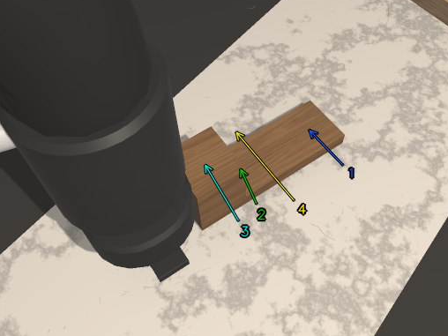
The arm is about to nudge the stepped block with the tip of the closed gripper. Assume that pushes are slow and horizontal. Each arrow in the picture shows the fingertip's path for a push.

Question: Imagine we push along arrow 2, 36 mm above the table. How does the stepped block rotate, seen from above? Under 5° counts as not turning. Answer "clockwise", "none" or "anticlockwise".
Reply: none
